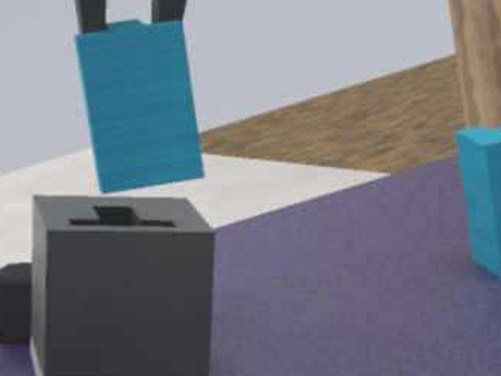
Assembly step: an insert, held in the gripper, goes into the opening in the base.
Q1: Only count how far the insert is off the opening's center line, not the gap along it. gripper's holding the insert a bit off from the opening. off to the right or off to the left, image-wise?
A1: to the right
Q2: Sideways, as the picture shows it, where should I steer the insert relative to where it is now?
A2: Further left
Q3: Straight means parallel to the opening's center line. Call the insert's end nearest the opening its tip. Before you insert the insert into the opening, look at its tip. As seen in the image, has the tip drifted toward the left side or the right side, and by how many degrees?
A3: The right side, 10 degrees
